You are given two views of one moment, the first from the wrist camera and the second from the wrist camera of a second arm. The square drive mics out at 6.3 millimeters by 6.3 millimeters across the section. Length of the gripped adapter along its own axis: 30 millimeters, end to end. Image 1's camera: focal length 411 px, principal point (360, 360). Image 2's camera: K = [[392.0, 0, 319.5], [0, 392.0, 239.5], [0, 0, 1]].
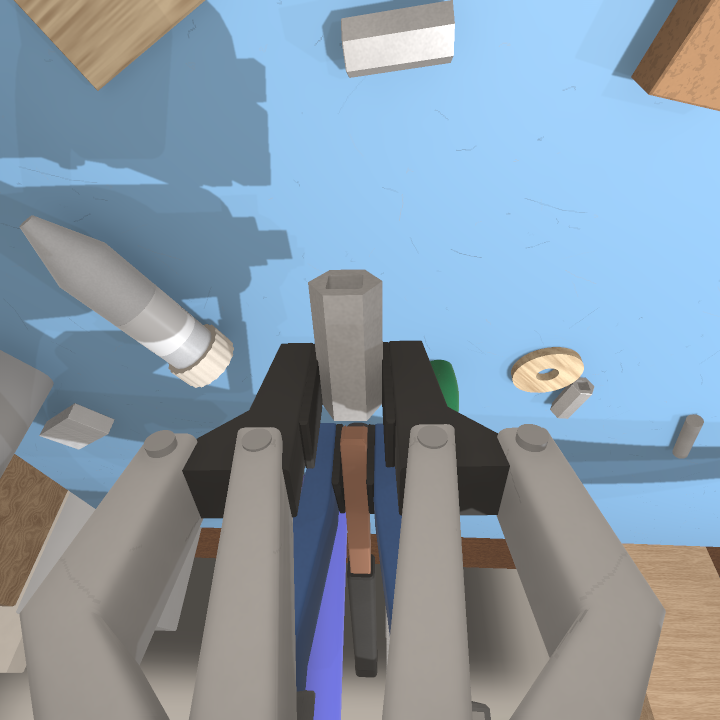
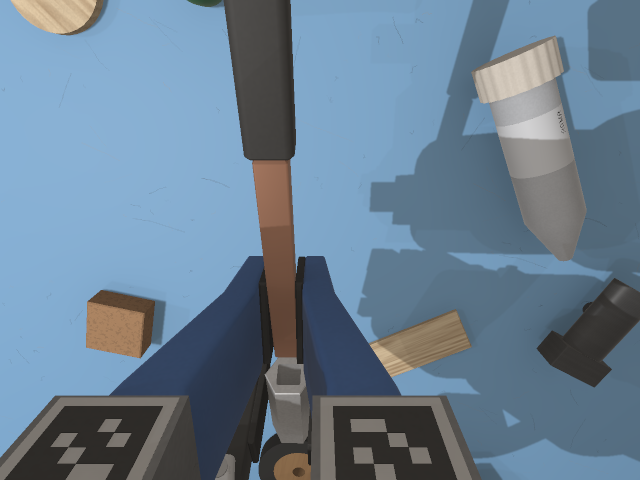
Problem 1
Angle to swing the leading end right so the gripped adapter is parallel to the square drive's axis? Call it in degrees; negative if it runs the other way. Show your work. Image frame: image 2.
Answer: Leading end at (288, 374)
20 mm back along its center line: (292, 409)
If it were straight, that would be at (292, 410)
The difference has a component of 0.3 px right
At about 3.16 px/mm, that's 0.3 / 3.16 = 0.1 mm
Its tail end leans asin(0.1 / 20) = 0° that way
Final answer: 0
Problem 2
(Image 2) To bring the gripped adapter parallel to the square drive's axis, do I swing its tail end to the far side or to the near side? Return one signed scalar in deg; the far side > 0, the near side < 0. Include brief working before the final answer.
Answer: Leading end at (288, 374)
20 mm back along its center line: (292, 409)
If it were straight, that would be at (292, 410)
The difference has a component of 0.4 px to the far side
At about 3.0 px/mm, that's 0.4 / 3.0 = 0.1 mm
Its tail end leans asin(0.1 / 20) = 0° that way
Final answer: 0
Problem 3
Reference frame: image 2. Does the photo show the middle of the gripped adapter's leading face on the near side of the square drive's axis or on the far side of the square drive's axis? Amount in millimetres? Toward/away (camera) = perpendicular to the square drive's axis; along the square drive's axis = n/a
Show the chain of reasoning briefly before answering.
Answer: Image 2: leading end at (288, 374), square drive at (287, 349)
Image 1: leading end at (352, 404), square drive at (353, 432)
Let g be the gap along the axis, d the offset away from image 2's camera, and s the offset to the right in image 2
s ≈ -0.2 mm
In image 2 it looks 6.9 mm out along the axis: 0.59 g - 0.81 d = 6.9
In image 1 it looks 6.4 mm out along the axis: 0.72 g + 0.67 d + 0.16 s = 6.4
Solving: g = 10.0 mm, d = -1.2 mm
Final answer: near side, 1.2 mm
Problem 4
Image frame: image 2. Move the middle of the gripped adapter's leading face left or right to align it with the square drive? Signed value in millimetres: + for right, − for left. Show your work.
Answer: Leading end at (288, 374), square drive at (287, 349)
Gap along the axis ≈ 10.0 mm
Pushed straight on, it lands at (287, 353)
Its miss has a component of 0.9 px left
Scale that way ≈ 3.7 px/mm
Offset = 0.9 / 3.7 = 0.2 mm
Final answer: 0.2
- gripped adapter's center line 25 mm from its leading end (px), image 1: (346, 303)
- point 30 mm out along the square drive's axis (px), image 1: (347, 324)
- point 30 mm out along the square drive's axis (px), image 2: (292, 406)
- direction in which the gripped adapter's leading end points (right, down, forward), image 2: [0.00, -0.78, -0.63]
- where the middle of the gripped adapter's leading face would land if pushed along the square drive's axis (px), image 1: (353, 436)
